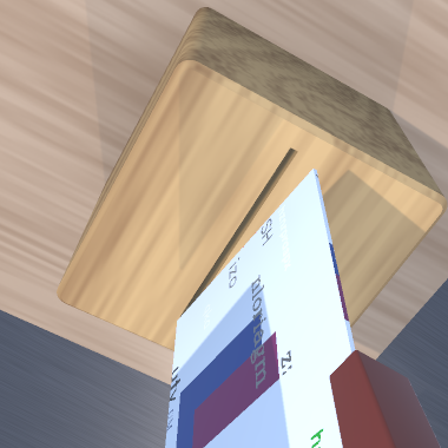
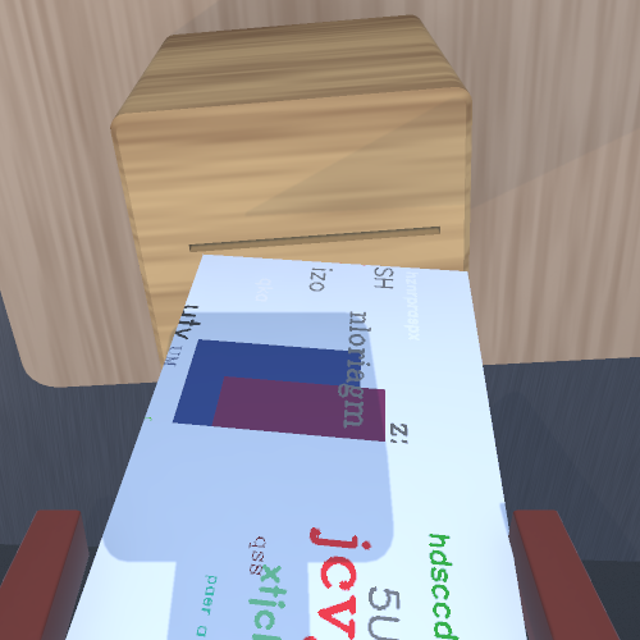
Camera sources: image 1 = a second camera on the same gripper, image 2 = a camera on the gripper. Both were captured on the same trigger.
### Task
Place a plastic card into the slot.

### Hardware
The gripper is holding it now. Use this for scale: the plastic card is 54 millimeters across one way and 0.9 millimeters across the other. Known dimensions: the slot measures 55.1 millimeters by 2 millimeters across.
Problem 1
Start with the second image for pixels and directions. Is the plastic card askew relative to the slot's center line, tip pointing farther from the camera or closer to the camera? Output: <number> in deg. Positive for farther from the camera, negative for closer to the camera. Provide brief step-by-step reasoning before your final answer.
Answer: Tip at (332, 263)
50 mm back along its center line: (310, 488)
If it were straight, that would be at (349, 467)
The difference has a component of 22.9 px farther from the camera
At about 5.08 px/mm, that's 22.9 / 5.08 = 4.5 mm
Its tail end leans asin(4.5 / 50) = 5° that way, so its tip points closer to the camera
Final answer: -5

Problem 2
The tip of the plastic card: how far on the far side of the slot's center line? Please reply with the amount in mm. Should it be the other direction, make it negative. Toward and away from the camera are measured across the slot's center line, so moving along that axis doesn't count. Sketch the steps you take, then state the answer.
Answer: The second image: tip at (332, 263), slot at (314, 239)
The first image: tip at (240, 251), slot at (234, 239)
Let g be the gap along the axis, d the offset away from the second image's camera, and s the offset to the right in the second image
s ≈ 3.7 mm
In the second image it looks 5.1 mm out along the axis: 0.53 g + 0.85 d - 0.02 s = 5.1
In the first image it looks 1.4 mm across the axis (right is positive): 0.87 d + 0.49 s = 1.4
Solving: g = 10.5 mm, d = -0.5 mm
Final answer: -0.5

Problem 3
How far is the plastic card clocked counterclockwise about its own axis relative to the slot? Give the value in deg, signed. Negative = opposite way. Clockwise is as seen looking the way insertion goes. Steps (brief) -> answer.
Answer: Across its tip, its midline runs from (210, 255) to (460, 272)
Matched to the slot, that would run from (211, 264) to (460, 263)
So it's rolled about 5° clockwise
Final answer: -5
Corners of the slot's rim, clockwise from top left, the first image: (289, 148), (297, 152), (187, 318), (180, 315)
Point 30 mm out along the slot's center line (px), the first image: (232, 319)
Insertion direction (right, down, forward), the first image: [0.01, -0.42, 0.91]
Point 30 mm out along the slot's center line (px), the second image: (317, 328)
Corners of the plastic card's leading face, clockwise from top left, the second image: (209, 254), (460, 270), (459, 273), (210, 257)
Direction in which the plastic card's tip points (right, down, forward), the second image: [0.11, -0.50, 0.86]
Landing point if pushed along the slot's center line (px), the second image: (330, 236)
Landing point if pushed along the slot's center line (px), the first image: (241, 227)
